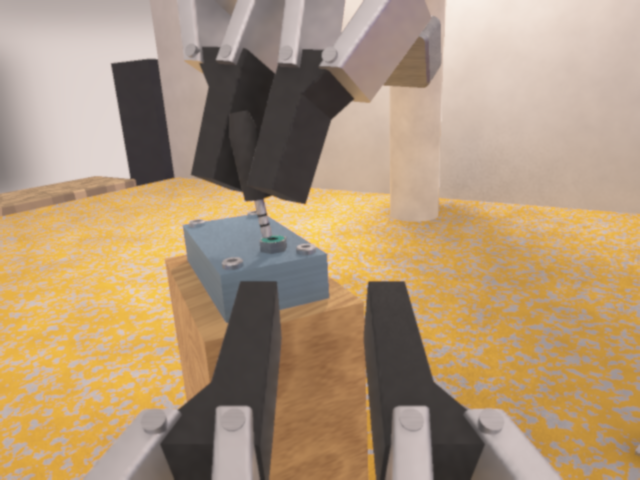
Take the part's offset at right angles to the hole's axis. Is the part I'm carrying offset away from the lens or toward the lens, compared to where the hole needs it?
It's offset toward the lens.

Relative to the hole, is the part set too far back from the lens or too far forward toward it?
Too far forward toward the lens, 3.0 mm.

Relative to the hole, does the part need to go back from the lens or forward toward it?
Back from the lens, 3.0 mm.

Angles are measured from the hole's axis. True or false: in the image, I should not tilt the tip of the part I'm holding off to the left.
False

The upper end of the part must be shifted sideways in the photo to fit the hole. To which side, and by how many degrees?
Right, 7.6°

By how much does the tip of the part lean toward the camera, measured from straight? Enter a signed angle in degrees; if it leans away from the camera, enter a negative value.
4.5°

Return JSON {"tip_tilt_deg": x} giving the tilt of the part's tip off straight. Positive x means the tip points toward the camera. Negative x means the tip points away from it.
{"tip_tilt_deg": 4.5}

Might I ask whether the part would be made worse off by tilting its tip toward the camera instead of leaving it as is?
Yes

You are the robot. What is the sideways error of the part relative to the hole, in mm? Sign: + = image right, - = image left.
-1.8 mm

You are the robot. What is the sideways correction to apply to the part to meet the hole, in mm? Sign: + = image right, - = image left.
+1.8 mm

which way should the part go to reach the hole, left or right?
right
